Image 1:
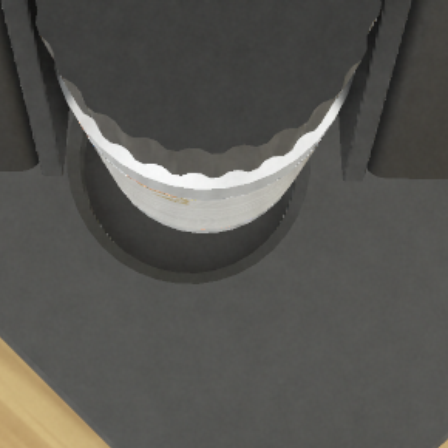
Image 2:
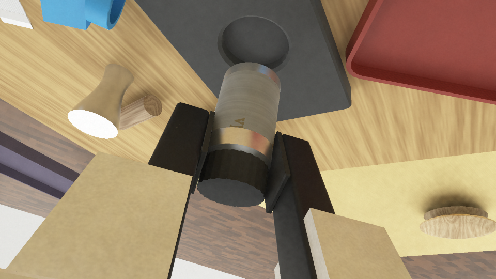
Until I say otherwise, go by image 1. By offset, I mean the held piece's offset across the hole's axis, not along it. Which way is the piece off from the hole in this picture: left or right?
right
